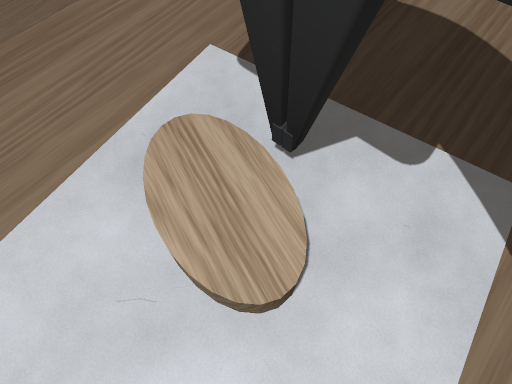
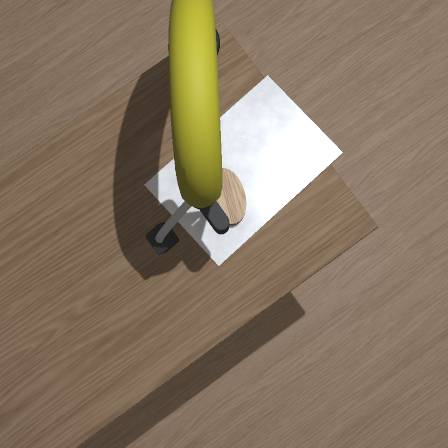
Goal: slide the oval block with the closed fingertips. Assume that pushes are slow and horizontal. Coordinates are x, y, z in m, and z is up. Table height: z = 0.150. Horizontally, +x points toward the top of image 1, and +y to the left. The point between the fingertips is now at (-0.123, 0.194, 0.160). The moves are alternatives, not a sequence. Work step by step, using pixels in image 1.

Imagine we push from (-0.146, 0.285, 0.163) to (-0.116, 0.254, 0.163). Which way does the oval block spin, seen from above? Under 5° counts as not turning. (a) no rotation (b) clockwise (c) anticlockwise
Center of mass: (222, 204)
Path: (113, 172) to (178, 127)
Looking along the push, its line passes 0.052 m left of the center of mass.
Pushing on the left turns it clockwise.
Answer: b

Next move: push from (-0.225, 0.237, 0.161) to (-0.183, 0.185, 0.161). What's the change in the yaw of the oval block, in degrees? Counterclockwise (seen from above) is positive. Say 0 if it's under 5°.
Center of mass: (222, 204)
Path: (195, 334) to (310, 240)
Looking along the push, its line passes 0.042 m right of the center of mass.
Pushing on the right turns it counterclockwise.
Answer: 41

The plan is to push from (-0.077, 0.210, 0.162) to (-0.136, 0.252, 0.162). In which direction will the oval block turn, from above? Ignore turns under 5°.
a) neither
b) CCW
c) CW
Center of mass: (222, 204)
Path: (257, 79) to (179, 157)
Looking along the push, its line passes 0.036 m right of the center of mass.
Pushing on the right turns it counterclockwise.
Answer: b
